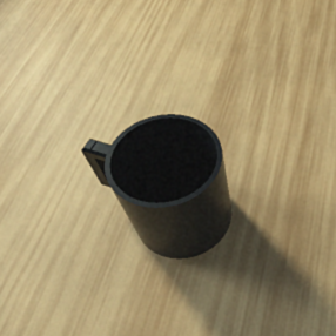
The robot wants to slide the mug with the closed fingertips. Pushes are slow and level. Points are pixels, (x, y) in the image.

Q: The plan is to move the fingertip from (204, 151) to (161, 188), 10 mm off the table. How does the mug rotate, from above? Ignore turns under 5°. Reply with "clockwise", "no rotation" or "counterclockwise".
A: counterclockwise
